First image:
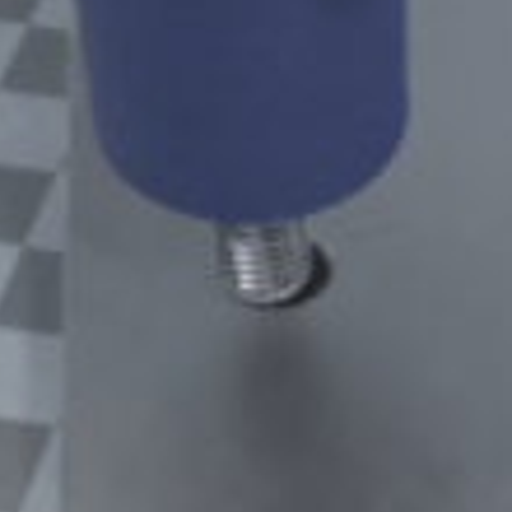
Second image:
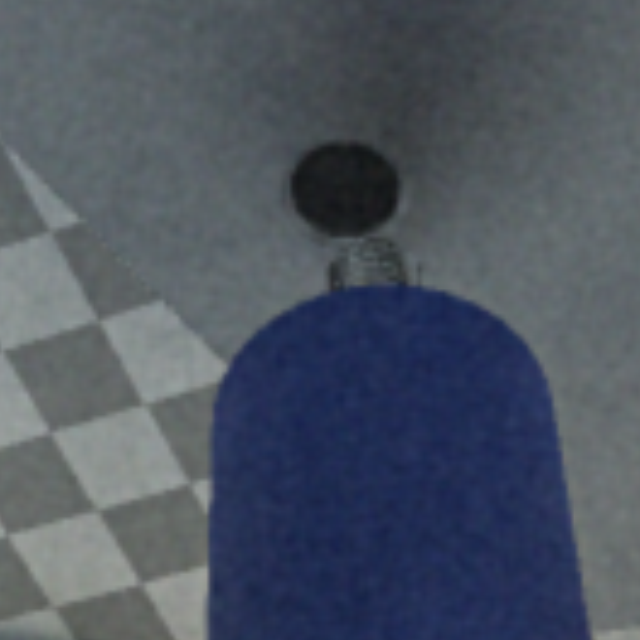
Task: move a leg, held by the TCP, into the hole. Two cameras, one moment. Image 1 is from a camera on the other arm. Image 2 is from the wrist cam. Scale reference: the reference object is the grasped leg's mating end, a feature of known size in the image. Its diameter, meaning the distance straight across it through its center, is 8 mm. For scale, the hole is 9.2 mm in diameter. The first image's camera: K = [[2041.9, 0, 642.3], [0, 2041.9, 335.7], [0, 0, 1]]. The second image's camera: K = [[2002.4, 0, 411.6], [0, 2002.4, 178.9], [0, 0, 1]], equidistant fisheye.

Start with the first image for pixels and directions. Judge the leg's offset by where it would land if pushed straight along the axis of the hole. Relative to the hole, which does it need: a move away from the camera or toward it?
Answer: away
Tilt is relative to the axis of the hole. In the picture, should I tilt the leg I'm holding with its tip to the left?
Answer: No
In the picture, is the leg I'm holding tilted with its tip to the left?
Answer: Yes
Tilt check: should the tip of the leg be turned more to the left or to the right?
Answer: right
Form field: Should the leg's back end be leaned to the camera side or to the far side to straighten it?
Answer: The back end should be leaned 2° to the far side.
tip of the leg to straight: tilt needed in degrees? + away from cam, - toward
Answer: -2°
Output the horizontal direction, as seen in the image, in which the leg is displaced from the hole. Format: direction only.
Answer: left
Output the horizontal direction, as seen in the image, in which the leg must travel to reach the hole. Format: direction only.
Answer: right
